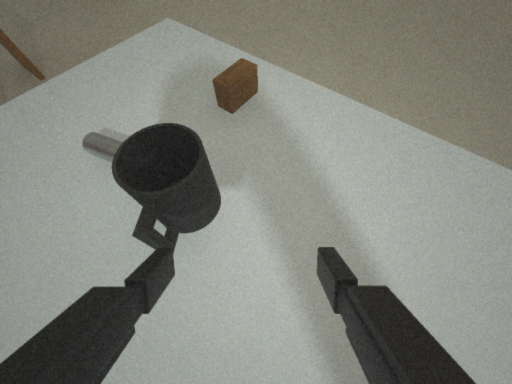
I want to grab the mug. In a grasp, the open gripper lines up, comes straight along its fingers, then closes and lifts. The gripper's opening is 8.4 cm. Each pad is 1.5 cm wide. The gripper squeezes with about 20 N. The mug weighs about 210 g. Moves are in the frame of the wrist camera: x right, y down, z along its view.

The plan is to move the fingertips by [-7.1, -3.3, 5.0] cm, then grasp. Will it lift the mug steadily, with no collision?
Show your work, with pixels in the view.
Open fingertips: [110, 202] and [212, 201]
Their height above the table: 7.7 cm
Way in: clear.
The fingers overlap it by 1.0 cm from their tips.
Width at the pads: 1.1 cm
Once gripped, the pads press on it head-on.
Weight: about 210 g
Center of mass: [177, 191]
The pads can hold that.
Answer: Yes.
